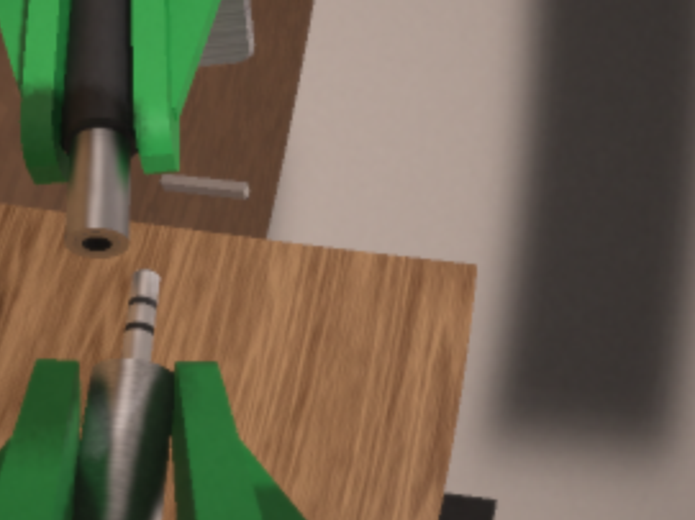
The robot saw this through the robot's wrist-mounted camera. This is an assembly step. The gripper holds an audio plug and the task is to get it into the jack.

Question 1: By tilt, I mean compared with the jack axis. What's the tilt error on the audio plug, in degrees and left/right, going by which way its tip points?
6° right

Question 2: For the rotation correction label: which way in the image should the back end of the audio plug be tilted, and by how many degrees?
Right, 6°

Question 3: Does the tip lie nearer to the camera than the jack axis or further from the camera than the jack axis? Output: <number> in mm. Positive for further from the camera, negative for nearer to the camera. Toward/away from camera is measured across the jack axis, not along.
2.5
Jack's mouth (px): (96, 243)
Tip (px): (146, 273)
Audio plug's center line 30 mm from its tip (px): (116, 508)
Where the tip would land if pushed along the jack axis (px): (146, 253)
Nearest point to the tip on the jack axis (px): (96, 264)
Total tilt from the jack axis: 8°
